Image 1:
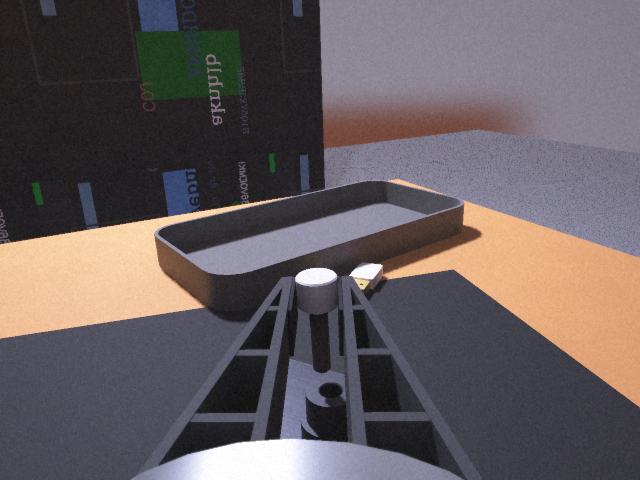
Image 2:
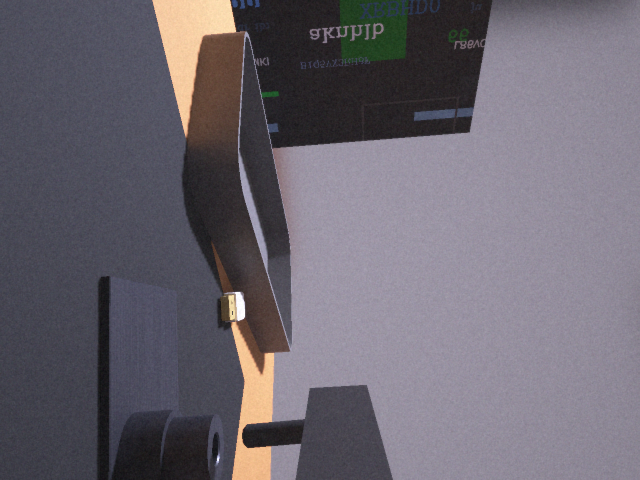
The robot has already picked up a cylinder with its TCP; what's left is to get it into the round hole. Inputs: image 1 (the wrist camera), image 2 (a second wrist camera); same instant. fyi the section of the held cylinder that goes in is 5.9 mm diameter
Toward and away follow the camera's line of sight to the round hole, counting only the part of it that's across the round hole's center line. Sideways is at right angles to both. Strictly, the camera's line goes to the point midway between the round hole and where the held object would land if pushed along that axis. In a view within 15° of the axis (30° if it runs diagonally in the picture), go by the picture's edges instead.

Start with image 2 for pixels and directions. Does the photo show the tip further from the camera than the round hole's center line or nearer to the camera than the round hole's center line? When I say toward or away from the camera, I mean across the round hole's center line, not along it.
Nearer
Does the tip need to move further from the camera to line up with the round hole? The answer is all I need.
Yes
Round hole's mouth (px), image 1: (330, 390)
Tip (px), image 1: (322, 369)
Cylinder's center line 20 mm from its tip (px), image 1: (318, 316)
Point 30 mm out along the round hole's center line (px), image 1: (328, 310)
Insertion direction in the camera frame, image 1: [0.03, 0.94, 0.35]
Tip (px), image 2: (243, 436)
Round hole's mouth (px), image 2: (216, 449)
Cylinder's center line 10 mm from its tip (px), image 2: (281, 433)
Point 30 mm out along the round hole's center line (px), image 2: (330, 441)
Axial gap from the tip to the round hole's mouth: 7.4 mm
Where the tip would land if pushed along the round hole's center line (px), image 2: (215, 438)
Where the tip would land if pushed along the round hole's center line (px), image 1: (322, 388)
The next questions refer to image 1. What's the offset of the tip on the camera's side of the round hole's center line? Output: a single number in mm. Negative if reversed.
-0.9
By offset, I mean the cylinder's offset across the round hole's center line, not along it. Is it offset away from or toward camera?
Away
